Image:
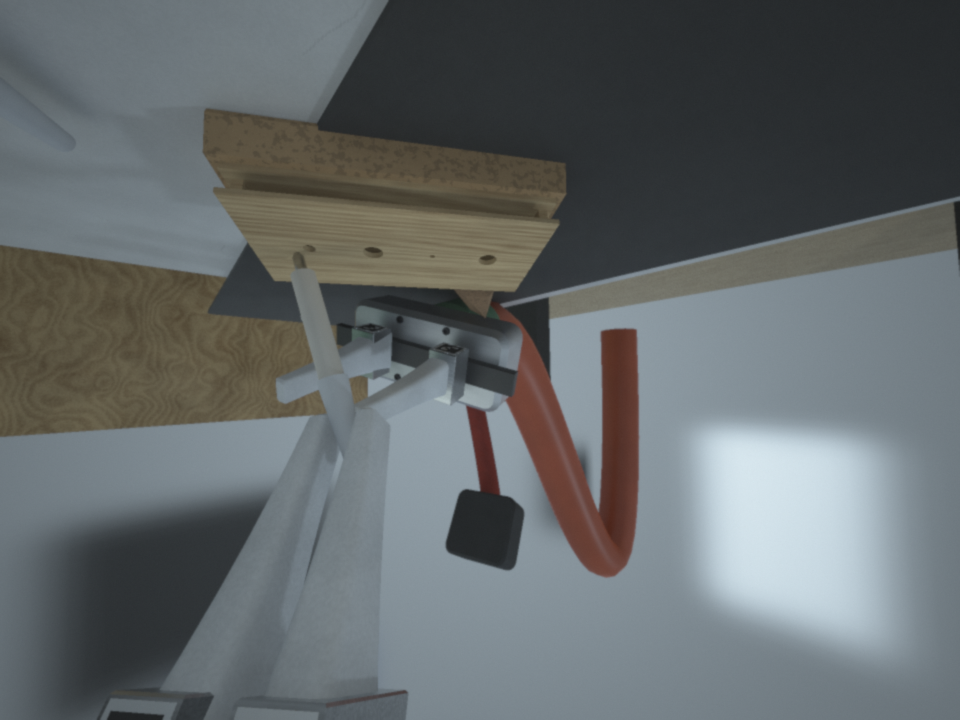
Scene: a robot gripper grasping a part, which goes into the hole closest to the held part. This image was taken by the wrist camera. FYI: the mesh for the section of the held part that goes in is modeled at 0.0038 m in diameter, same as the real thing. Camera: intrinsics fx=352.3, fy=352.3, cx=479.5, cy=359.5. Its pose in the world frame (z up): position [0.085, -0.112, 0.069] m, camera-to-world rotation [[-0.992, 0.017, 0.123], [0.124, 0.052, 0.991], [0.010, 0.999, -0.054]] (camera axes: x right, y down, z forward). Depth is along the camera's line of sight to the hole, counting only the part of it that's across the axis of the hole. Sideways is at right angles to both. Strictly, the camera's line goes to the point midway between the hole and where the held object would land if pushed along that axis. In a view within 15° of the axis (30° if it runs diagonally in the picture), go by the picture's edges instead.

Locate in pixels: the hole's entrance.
x=309, y=248
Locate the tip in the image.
x=297, y=253
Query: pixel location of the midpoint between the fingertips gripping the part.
x=351, y=419
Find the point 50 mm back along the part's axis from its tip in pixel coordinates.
x=336, y=392
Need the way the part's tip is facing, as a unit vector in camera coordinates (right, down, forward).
[-0.34, -0.92, 0.20]
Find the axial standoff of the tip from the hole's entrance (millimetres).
0.5 mm
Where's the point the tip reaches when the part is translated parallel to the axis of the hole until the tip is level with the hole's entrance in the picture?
x=297, y=252
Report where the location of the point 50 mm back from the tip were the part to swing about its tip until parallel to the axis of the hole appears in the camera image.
x=283, y=401
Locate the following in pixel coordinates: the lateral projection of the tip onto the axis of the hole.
x=309, y=249
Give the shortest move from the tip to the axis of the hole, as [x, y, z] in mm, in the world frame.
[-5.1, -1.2, -0.6]
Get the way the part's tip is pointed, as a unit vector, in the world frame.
[0.35, 0.11, -0.93]
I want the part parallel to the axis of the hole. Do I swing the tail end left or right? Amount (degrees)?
Left, 16 deg
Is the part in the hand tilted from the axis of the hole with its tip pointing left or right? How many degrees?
Left, 16 deg
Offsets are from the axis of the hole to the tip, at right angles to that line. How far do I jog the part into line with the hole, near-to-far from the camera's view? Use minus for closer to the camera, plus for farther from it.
-4.0 mm
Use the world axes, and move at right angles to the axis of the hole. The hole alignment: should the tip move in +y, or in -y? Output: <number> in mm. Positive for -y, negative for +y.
1.2
